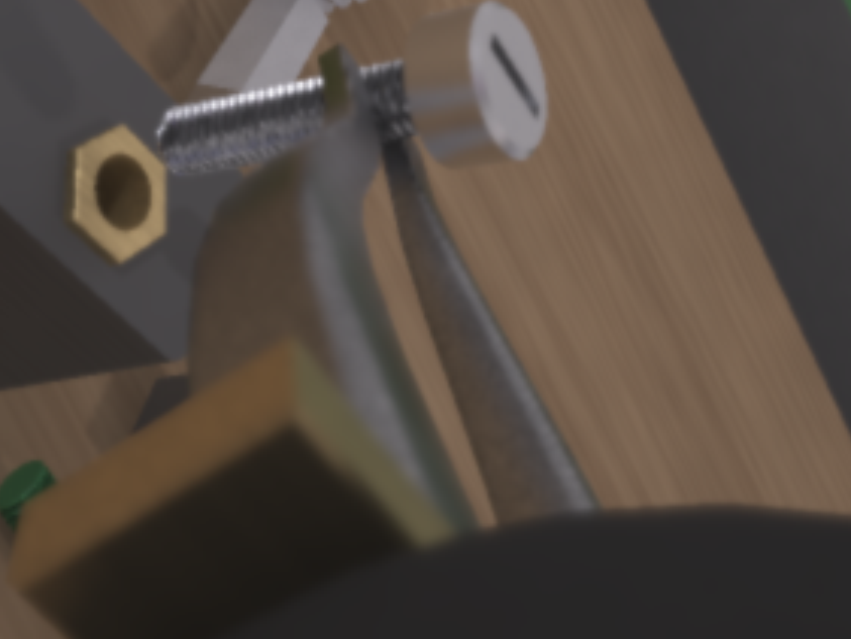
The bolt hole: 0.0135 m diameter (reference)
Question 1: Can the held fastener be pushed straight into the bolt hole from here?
Not yet. Tilt the held fastener's back end 4.6 degrees up in the image and 2.4 degrees toward the camera, pivoting on its tip. Shift the held fastener 5.5 mm down in the image. Then slide it straight in.
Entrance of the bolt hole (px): (123, 191)
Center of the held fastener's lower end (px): (179, 141)
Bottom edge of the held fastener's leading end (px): (185, 175)
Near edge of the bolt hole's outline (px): (95, 200)
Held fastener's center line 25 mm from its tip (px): (298, 118)
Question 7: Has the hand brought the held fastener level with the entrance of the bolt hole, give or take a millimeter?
No
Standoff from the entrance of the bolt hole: 15.2 mm
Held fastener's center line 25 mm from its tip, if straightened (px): (291, 107)
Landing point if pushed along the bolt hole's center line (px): (117, 160)
